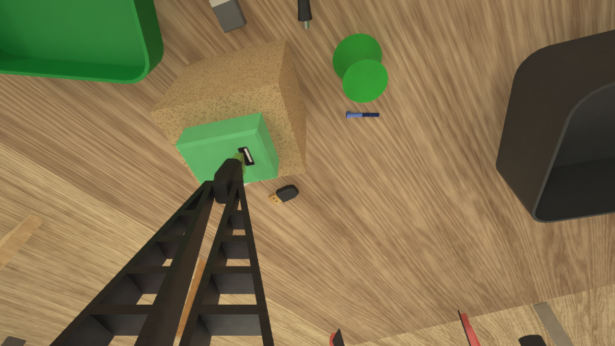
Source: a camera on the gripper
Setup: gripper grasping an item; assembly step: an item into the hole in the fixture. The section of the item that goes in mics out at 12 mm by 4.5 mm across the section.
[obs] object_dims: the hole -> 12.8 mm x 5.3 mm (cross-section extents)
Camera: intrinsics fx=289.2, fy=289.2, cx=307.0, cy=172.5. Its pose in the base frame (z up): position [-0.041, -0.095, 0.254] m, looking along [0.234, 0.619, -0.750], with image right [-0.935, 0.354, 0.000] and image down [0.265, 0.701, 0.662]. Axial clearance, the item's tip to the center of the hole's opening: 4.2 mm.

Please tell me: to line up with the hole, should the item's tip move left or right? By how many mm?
Right, 2.1 mm
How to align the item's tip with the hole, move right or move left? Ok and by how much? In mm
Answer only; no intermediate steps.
Right, 2.1 mm
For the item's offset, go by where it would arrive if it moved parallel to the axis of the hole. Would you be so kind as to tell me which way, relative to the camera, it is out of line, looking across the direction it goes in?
Away from the camera
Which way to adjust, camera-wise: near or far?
Near.
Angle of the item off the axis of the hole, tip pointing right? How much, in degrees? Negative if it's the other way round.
8.8
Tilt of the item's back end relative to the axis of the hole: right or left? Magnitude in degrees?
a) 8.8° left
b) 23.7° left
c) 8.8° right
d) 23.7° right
a
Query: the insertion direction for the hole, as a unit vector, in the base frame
[0.00, 0.00, -1.00]
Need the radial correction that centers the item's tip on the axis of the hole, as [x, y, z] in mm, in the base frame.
[-2.7, 0.1, 0.0]
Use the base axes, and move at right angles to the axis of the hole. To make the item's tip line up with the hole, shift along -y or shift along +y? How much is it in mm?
+y, 0.1 mm
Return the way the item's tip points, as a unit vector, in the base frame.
[0.01, 0.25, -0.97]
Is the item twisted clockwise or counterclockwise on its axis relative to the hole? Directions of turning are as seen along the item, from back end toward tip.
Clockwise
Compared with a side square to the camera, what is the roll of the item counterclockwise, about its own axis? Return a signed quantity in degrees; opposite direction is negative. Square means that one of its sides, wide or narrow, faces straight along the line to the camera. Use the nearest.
34.4
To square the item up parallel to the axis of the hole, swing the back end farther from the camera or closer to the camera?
Farther
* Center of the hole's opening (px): x=246, y=156
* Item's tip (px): x=240, y=162
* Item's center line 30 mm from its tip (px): x=222, y=189
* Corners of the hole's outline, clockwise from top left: x=237, y=148, x=246, y=146, x=254, y=164, x=246, y=165
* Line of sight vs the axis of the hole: 39.7°
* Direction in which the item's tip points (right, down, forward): [0.08, -0.46, 0.89]
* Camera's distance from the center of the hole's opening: 16.7 cm
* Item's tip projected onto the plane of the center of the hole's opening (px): x=242, y=157
